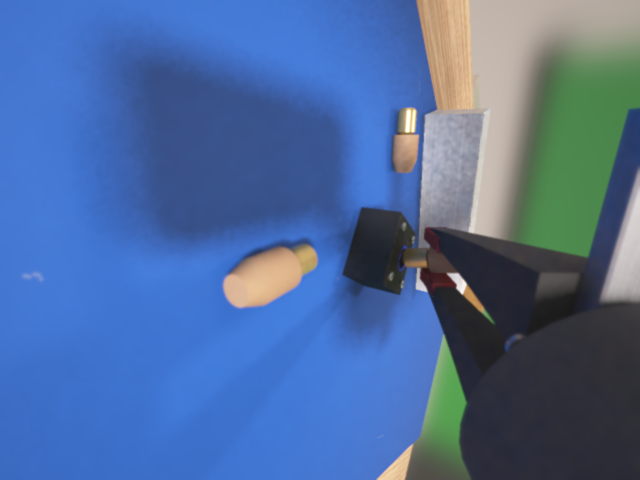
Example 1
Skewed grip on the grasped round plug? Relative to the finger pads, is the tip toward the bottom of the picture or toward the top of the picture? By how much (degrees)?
Down, 11°
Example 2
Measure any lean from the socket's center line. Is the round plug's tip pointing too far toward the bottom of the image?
Yes
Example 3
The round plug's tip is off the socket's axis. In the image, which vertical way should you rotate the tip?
Up
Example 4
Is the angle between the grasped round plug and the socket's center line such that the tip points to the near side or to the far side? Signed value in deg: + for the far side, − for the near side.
4
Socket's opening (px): (402, 258)
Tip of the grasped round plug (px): (404, 257)
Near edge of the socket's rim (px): (399, 257)
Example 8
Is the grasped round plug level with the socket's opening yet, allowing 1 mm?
Yes
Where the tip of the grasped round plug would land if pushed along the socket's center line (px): (403, 257)
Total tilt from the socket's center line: 11°
